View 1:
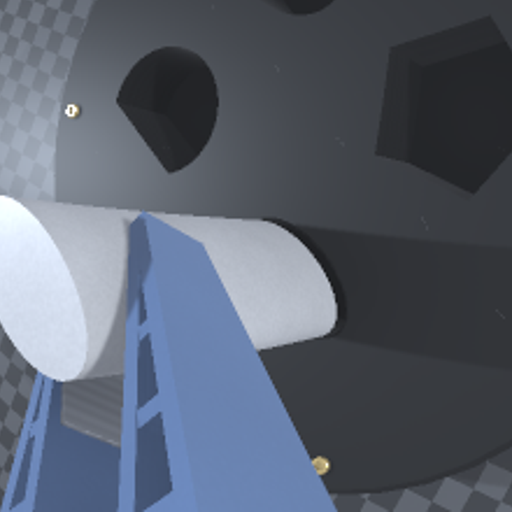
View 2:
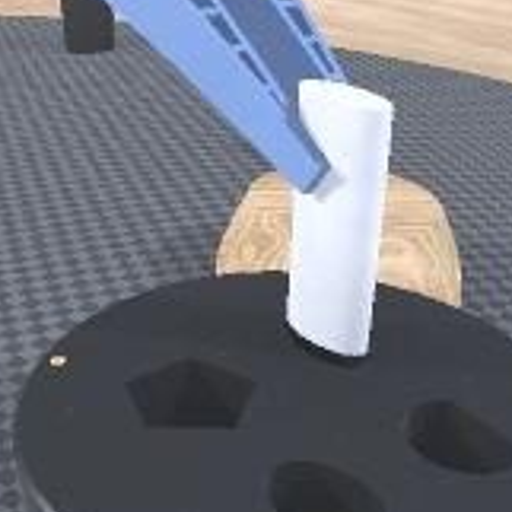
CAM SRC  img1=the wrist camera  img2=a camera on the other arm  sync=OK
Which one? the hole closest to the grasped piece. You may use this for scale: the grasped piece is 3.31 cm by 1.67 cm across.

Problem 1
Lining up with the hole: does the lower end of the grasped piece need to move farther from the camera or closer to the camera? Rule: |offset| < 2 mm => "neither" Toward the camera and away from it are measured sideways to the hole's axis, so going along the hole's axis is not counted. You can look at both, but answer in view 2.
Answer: neither
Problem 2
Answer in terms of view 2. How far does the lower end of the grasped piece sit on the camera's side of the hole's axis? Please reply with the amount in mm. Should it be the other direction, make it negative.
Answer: 0.0
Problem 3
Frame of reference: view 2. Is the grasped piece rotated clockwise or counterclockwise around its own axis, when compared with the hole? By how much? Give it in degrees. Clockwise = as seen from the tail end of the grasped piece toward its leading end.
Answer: 0.0°
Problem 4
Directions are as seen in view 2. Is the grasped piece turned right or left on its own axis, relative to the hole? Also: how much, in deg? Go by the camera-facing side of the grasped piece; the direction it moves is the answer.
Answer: 0.0°
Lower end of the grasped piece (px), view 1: (286, 277)
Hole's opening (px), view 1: (294, 276)
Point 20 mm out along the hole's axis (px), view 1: (250, 279)
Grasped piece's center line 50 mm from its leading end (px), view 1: (147, 284)
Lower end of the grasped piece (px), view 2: (326, 331)
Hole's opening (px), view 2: (325, 342)
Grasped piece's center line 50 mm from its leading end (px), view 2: (338, 185)
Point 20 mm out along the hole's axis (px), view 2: (330, 287)
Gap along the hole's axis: 4.2 mm
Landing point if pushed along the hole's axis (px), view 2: (325, 342)
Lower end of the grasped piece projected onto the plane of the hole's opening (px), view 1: (294, 277)
